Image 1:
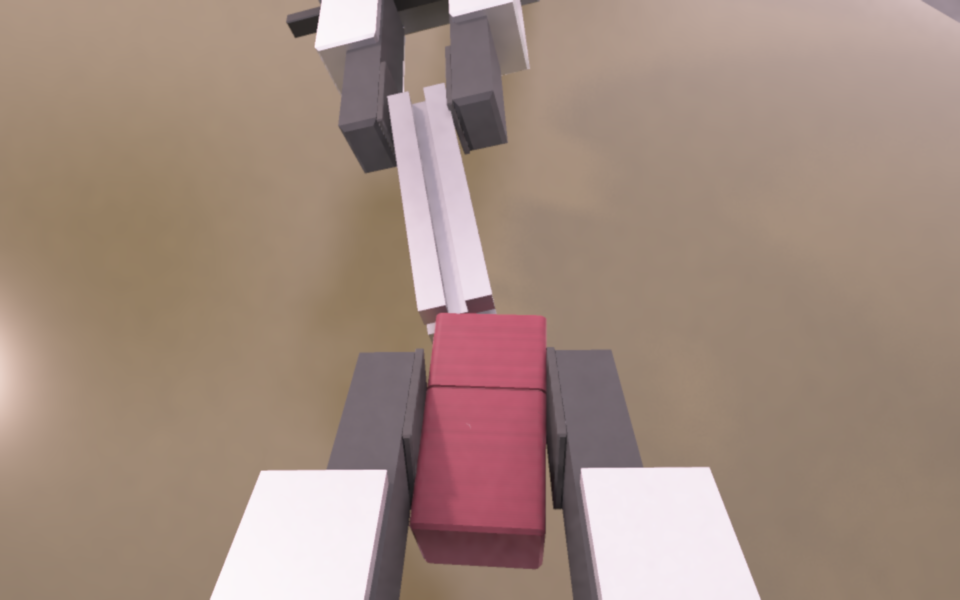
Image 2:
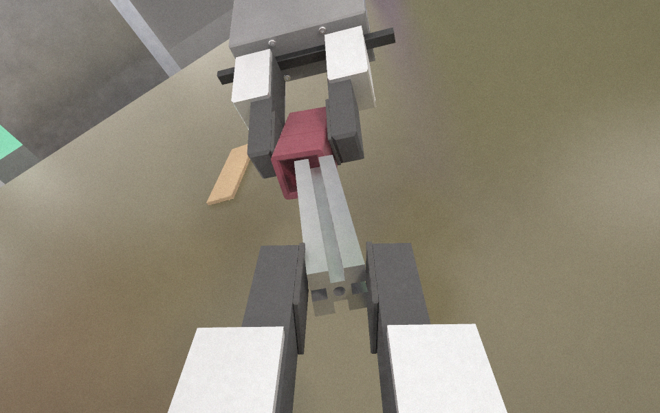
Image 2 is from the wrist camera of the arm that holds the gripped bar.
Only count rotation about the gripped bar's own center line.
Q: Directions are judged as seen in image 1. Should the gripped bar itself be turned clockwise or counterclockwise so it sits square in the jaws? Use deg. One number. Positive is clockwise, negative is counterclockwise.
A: -6
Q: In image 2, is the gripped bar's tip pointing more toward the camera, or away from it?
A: Away
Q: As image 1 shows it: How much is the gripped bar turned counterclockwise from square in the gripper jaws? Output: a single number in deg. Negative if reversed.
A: -6
